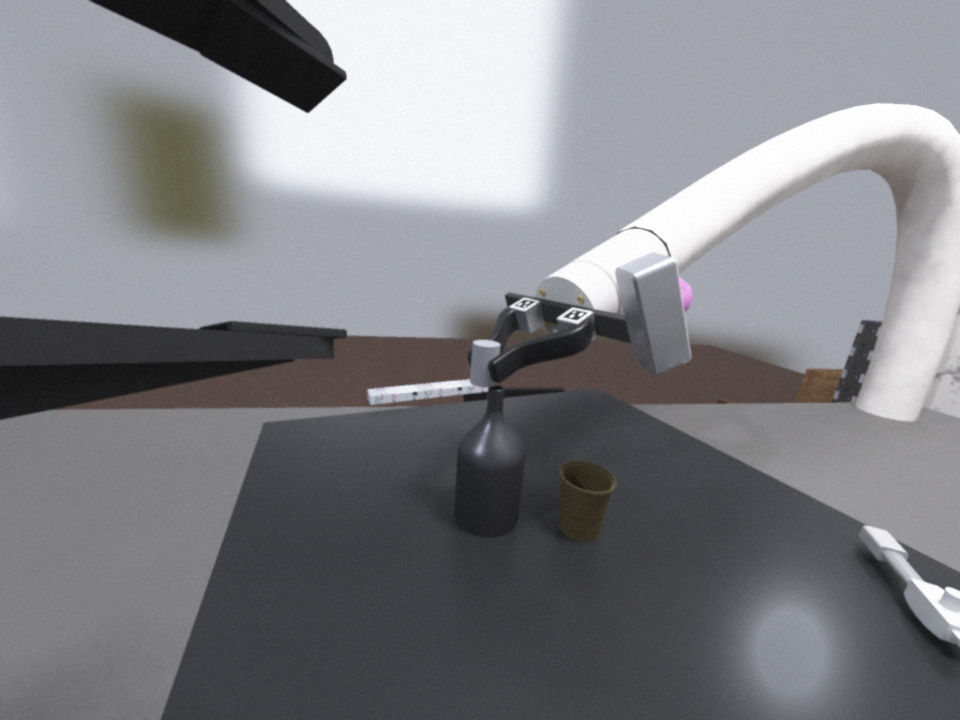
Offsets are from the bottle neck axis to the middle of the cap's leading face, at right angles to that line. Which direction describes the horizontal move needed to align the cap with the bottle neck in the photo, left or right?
Right
